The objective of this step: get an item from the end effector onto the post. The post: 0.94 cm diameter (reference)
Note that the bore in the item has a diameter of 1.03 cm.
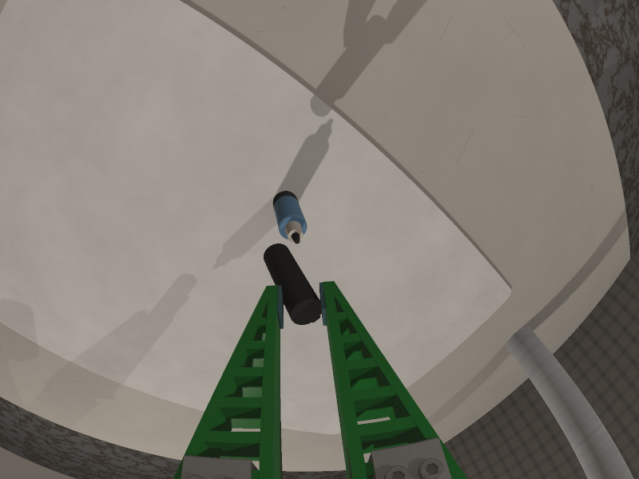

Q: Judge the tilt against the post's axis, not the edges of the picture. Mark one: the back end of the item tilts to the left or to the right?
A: right
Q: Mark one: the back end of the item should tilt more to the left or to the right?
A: left
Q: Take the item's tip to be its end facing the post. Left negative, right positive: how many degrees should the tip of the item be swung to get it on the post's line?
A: 9.7°
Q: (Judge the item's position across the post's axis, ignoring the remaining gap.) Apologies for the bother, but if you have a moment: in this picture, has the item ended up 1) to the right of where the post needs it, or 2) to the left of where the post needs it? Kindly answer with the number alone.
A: 2
